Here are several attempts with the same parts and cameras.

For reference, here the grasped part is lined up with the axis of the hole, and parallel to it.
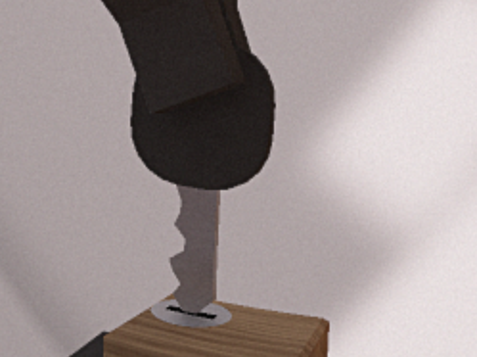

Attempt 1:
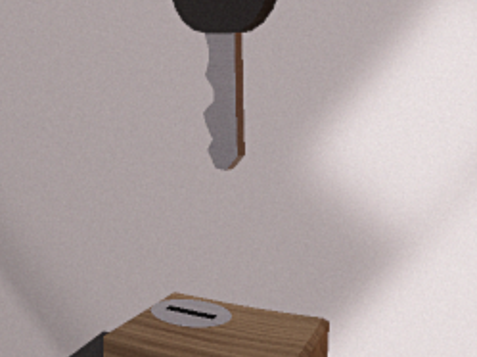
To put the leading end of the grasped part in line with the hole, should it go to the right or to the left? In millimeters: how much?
Left, 4.9 mm
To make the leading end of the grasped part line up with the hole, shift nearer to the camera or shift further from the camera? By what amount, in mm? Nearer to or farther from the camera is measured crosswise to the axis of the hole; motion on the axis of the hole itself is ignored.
Further, 2.1 mm
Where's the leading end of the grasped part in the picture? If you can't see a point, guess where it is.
(224, 168)

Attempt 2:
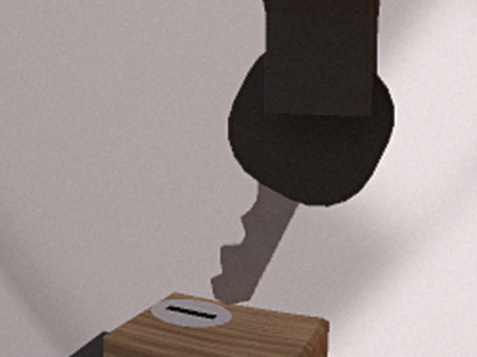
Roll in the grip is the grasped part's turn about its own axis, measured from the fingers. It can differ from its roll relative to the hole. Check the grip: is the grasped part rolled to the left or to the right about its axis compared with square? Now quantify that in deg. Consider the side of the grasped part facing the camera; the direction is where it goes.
0 deg
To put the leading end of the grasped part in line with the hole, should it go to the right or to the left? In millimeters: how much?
Left, 5.5 mm
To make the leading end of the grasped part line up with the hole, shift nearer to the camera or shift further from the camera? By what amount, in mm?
Further, 2.2 mm
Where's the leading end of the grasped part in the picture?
(222, 300)

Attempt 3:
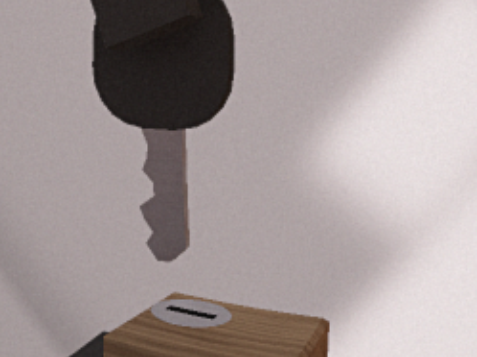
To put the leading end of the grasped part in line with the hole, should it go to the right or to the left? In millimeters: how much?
Right, 4.7 mm
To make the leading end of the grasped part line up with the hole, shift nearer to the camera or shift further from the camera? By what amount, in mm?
Further, 1.8 mm
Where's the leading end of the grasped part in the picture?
(166, 260)

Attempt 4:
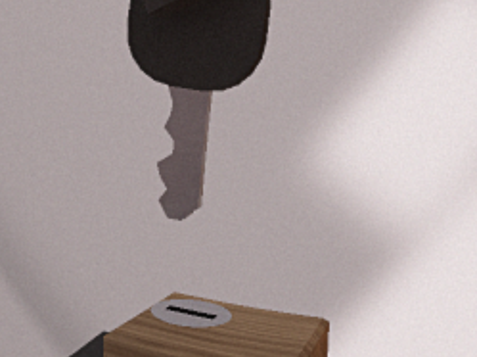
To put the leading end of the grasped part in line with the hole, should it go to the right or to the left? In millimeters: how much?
Right, 3.3 mm
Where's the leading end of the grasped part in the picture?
(176, 218)

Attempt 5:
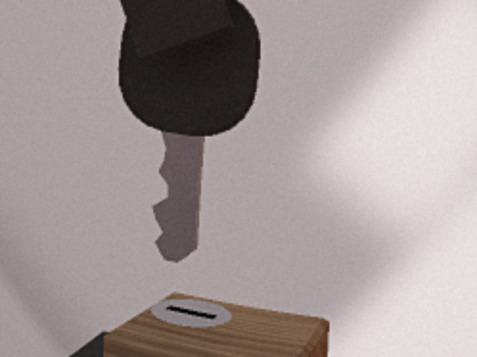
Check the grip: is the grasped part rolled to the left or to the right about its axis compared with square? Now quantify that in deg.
Left, 10 deg
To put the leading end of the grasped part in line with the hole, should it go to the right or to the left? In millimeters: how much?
Right, 3.6 mm
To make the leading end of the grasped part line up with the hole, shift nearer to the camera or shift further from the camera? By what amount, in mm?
Nearer, 1.7 mm
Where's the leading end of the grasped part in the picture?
(172, 260)

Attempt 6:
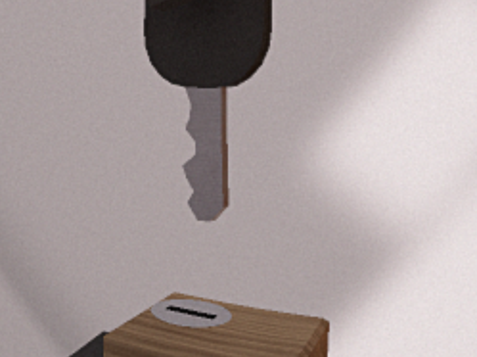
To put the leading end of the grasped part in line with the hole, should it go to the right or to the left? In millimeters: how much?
Left, 2.1 mm
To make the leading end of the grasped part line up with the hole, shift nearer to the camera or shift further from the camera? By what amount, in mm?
Further, 0.8 mm
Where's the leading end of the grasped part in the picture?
(206, 220)

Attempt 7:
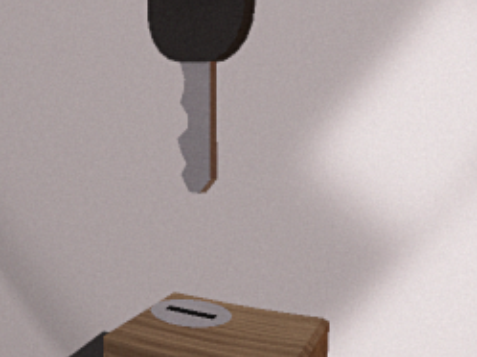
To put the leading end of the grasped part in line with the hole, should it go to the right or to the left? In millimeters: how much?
Left, 0.3 mm
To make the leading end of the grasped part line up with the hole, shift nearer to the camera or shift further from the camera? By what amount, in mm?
Nearer, 2.9 mm
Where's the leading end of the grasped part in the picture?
(197, 192)
